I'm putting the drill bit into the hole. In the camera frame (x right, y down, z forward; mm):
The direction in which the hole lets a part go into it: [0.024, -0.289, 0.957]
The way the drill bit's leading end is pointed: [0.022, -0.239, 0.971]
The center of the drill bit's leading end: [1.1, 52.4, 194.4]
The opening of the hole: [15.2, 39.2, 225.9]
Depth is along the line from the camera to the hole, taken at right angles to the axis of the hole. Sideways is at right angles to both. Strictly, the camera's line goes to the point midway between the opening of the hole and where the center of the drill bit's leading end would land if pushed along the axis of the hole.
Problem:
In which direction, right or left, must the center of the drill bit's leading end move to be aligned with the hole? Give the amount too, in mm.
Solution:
Right, 13.4 mm
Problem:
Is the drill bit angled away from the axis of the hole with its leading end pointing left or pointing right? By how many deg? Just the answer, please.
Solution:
0 deg
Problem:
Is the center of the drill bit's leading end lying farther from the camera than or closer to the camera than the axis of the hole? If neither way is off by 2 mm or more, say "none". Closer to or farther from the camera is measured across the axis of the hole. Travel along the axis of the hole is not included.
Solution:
Farther
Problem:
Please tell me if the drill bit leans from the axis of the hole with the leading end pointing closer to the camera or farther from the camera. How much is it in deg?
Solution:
Farther, 3 deg
